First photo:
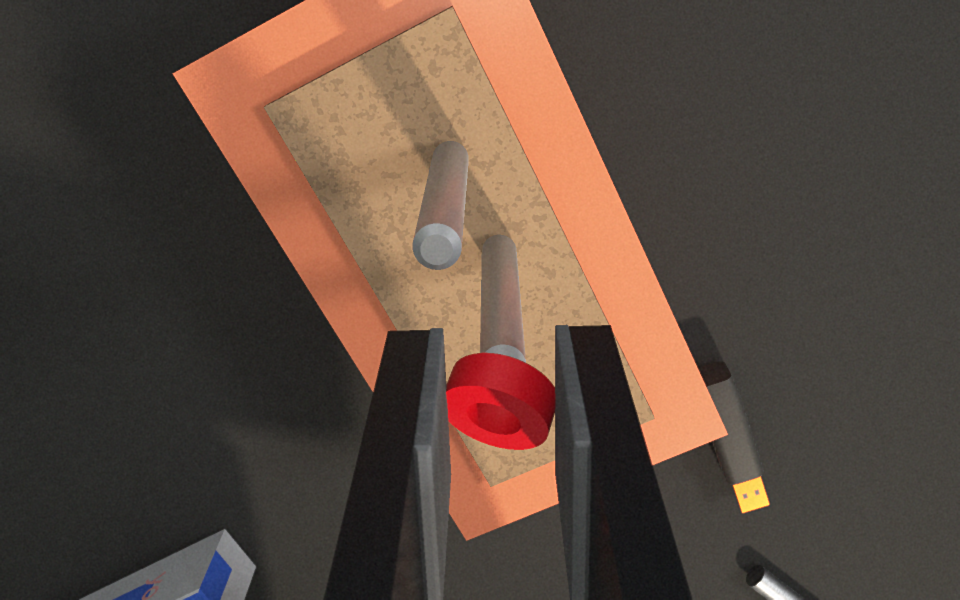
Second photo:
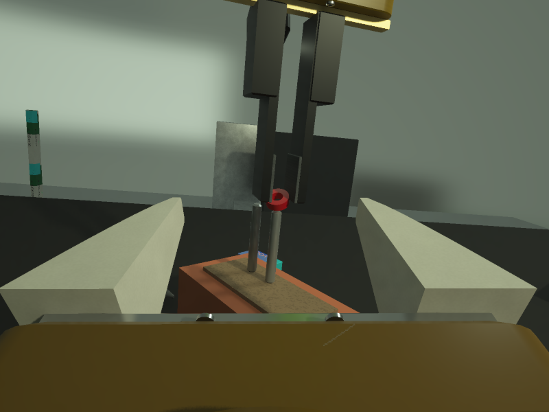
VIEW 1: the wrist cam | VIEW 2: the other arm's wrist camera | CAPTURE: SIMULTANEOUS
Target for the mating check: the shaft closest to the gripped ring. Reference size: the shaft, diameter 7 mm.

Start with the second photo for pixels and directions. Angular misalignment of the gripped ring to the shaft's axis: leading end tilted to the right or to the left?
right

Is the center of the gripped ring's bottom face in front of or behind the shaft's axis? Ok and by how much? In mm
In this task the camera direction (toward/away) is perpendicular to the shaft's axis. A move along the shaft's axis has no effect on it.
behind, 0.3 mm

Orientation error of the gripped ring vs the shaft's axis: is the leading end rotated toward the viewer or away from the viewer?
away

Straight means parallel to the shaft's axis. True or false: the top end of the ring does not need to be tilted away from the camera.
False
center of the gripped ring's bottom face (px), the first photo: [505, 385]
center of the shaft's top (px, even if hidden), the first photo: [503, 369]
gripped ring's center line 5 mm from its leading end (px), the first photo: [495, 414]
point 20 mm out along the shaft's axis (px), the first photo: [505, 441]
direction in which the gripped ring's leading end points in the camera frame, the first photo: [0.30, -0.76, 0.58]
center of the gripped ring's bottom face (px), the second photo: [277, 202]
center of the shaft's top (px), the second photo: [276, 210]
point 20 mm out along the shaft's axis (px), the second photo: [279, 181]
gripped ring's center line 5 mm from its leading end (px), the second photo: [277, 197]
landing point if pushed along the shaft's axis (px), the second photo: [277, 210]
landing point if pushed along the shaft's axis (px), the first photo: [504, 367]

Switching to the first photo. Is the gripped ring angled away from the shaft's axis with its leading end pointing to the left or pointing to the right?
right

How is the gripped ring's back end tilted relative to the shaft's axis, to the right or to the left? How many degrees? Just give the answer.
left, 18°
